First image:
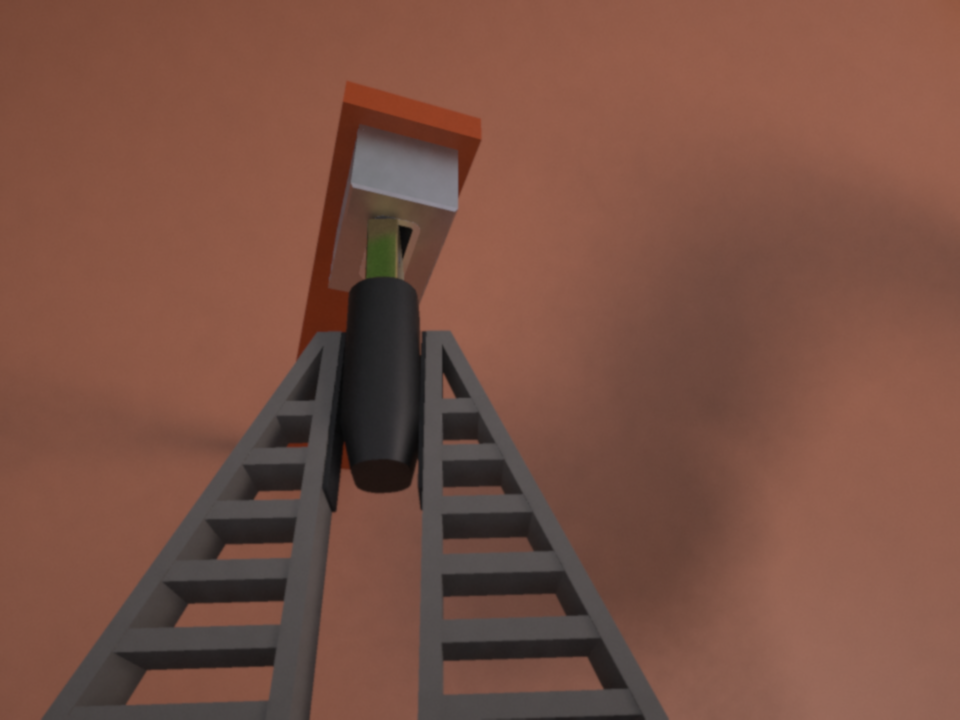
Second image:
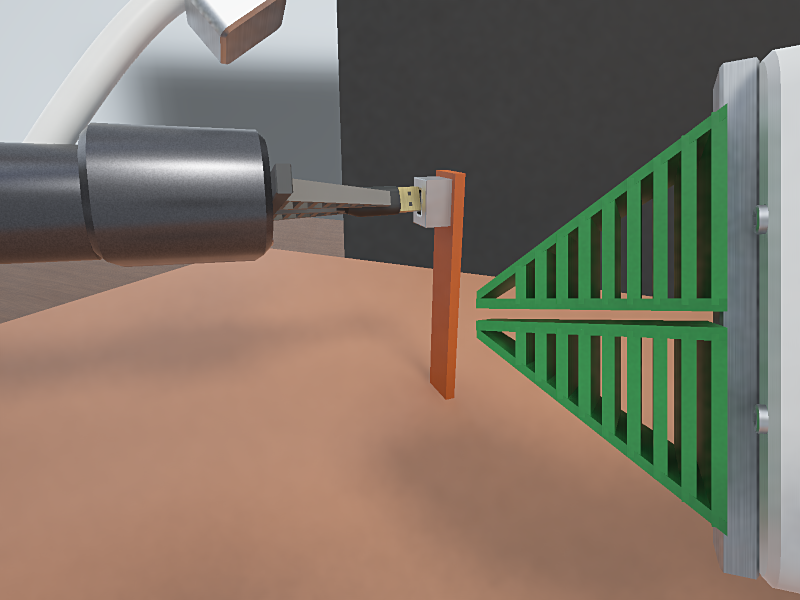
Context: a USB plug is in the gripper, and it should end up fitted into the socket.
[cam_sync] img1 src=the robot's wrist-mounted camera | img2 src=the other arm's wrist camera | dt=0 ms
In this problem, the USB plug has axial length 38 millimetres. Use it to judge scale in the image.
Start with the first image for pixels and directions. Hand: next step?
Tilt the USB plug's tail end 3 deg to the left, pivoting on its tip. Roll it 17 deg clockwise, as seen from its tail end. Shift the USB plug 2 mm further from the camera. Then slide it straight in.
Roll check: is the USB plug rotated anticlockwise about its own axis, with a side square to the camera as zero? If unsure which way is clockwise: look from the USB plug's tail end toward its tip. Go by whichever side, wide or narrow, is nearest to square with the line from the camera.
Yes
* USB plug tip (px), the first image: (386, 246)
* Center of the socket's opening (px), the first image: (388, 252)
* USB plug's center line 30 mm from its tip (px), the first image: (383, 416)
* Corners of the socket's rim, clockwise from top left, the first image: (380, 220), (413, 228), (395, 281), (365, 275)
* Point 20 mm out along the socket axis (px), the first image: (379, 356)
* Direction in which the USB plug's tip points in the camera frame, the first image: [-0.07, -0.82, 0.57]
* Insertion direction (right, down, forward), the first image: [-0.02, -0.81, 0.58]
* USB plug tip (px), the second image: (418, 198)
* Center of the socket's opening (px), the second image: (419, 202)
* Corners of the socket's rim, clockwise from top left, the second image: (417, 189), (421, 190), (421, 215), (417, 213)
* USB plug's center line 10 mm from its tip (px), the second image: (400, 200)
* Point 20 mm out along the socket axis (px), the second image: (382, 204)
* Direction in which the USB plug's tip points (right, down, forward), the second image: [0.91, -0.13, 0.39]
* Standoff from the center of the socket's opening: 0 mm
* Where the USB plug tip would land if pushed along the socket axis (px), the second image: (418, 198)
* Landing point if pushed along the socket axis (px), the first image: (386, 244)
